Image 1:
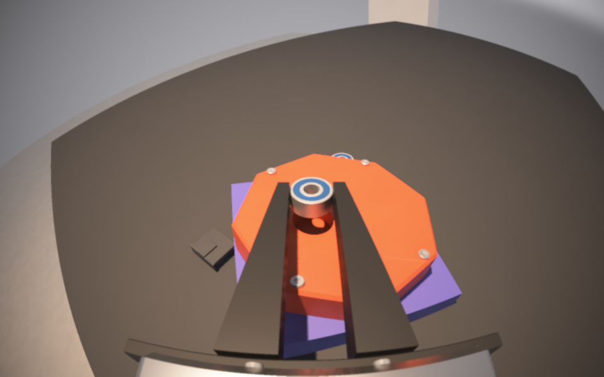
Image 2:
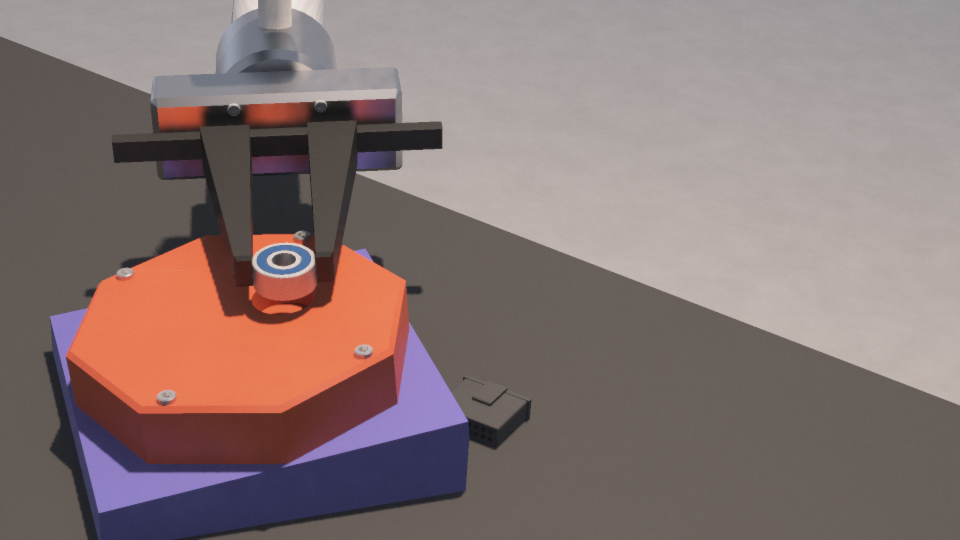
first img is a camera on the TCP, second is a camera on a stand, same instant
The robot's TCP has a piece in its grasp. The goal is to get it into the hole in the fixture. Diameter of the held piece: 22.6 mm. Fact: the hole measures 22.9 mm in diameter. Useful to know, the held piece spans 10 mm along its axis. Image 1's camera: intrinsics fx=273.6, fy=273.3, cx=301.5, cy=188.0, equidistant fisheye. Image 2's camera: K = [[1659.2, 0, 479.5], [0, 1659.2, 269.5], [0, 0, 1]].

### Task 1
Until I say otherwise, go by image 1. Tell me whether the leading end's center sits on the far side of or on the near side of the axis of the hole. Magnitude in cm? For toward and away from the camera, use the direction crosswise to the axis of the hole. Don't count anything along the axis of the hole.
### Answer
far side, 0.4 cm

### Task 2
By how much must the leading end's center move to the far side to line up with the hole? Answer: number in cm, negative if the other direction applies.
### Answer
-0.4

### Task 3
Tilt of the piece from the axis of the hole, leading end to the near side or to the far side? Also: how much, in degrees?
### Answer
near side, 2 degrees

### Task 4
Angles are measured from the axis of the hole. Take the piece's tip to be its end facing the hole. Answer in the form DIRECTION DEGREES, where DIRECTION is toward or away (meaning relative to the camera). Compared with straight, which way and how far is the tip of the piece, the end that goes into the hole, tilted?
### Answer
toward 2

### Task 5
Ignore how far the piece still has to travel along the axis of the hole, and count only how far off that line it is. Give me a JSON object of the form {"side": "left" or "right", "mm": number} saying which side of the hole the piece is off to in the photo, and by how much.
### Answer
{"side": "left", "mm": 2}
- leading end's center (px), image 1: [311, 203]
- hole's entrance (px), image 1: [313, 219]
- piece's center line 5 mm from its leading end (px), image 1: [311, 196]
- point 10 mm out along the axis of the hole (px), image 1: [314, 206]
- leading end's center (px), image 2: [285, 282]
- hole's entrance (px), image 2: [283, 296]
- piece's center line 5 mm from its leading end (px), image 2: [284, 270]
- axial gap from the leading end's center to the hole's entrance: 0.8 cm
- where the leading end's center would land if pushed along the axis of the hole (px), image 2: [287, 302]
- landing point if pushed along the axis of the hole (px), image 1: [310, 214]
